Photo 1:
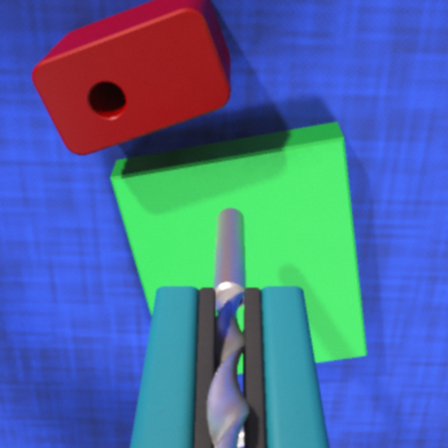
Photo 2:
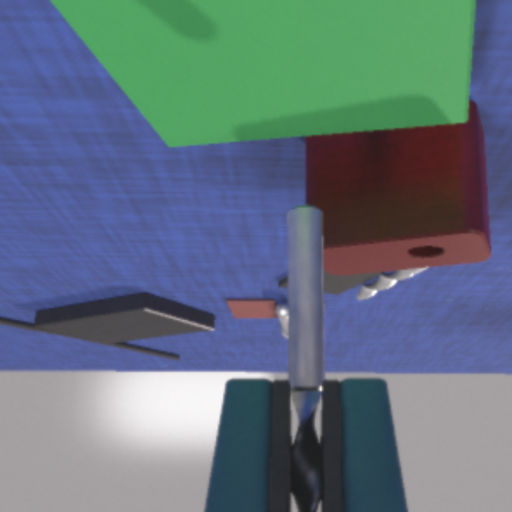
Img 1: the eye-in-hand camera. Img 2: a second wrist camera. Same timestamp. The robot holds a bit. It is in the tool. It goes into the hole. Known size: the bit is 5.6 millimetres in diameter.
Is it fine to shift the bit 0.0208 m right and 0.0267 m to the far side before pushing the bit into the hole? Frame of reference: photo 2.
Yes. It's already straight, so go ahead.
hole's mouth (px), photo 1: (107, 100)
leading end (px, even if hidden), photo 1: (230, 218)
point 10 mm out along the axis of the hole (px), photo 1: (97, 118)
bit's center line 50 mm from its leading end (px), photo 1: (228, 384)
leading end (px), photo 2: (305, 210)
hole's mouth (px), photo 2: (425, 252)
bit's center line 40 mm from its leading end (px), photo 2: (307, 466)
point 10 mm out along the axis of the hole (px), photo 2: (427, 302)
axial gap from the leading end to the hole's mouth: 0.0012 m
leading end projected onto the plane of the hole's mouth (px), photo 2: (305, 203)
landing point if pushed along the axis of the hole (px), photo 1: (230, 216)
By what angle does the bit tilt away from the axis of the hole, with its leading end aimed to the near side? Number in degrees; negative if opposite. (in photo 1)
0
